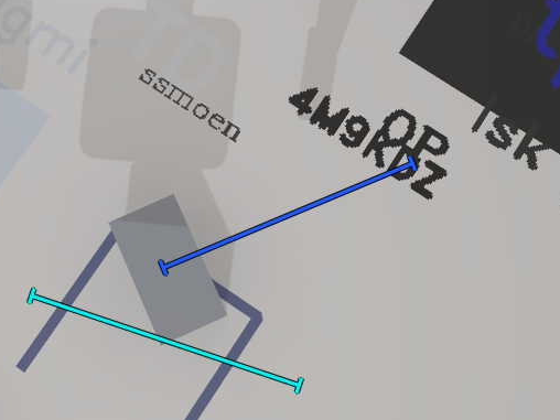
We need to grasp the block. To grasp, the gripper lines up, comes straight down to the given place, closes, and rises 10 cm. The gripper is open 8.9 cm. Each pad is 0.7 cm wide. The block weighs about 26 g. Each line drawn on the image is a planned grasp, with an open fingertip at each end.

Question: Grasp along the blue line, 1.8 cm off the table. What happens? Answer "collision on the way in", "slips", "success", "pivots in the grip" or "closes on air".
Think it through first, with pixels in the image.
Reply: Open fingertips: (163, 267) and (412, 163)
Way in: a finger hits the block at (126, 264).
Answer: collision on the way in
